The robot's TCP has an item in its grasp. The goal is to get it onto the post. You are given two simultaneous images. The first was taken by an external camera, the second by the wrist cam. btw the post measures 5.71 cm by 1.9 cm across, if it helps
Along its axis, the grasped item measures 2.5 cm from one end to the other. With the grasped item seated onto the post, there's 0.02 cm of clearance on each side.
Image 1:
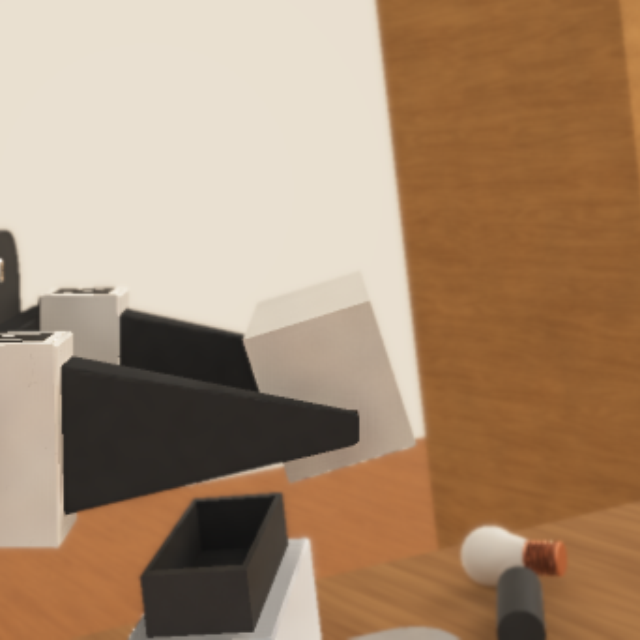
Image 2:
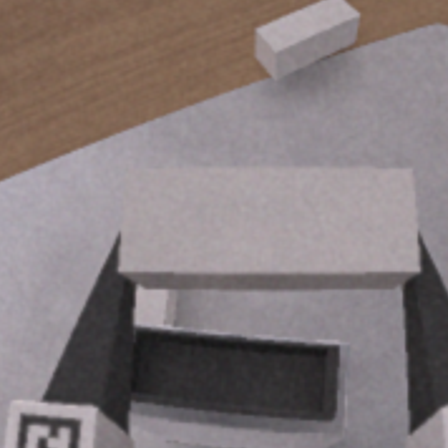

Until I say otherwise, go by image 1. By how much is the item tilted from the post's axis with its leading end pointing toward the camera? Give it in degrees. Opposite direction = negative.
1
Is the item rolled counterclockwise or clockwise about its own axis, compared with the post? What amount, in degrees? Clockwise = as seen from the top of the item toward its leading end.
5° counterclockwise
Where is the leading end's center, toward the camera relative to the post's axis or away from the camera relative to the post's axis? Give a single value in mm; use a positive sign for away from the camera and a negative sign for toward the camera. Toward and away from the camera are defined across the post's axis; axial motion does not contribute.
-12.1
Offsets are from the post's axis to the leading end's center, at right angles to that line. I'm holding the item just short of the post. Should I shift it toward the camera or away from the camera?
I should shift it away from the camera.
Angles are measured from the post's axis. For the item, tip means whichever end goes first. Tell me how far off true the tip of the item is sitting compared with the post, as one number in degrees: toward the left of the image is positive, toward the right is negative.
-11°
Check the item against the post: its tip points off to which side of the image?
Right
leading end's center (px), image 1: (349, 431)
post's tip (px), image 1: (217, 530)
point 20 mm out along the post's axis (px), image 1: (205, 427)
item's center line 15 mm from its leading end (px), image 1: (324, 353)
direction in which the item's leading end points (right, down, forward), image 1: [0.31, 0.95, 0.00]
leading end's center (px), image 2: (269, 245)
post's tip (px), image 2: (226, 371)
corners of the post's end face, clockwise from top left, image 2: (124, 324), (340, 345), (336, 417), (112, 393)
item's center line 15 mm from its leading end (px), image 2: (269, 230)
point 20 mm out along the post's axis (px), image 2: (220, 354)
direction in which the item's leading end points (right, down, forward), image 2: [0.00, 0.29, 0.96]
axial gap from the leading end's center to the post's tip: 18.6 mm
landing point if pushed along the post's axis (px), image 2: (268, 273)
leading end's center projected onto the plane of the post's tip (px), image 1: (361, 532)
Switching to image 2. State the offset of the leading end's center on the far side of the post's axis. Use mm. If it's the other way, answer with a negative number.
25.8
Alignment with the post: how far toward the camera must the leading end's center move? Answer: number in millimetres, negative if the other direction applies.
25.8
